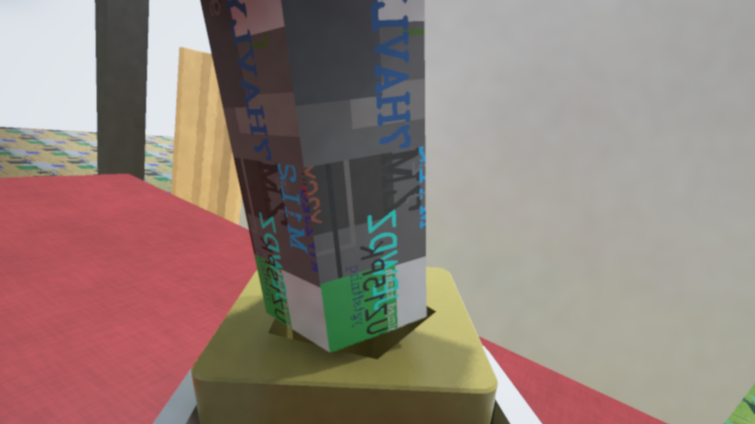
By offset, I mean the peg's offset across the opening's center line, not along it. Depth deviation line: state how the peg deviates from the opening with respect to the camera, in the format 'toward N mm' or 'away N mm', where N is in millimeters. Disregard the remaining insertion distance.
toward 4 mm
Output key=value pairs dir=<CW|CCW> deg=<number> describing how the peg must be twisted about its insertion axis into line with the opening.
dir=CCW deg=25.6
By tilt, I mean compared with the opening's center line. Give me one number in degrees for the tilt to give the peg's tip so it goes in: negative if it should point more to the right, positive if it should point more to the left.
+6.0°
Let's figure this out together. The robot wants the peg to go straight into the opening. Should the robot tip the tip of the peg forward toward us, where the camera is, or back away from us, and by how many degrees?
Forward toward us, 2.6 degrees.
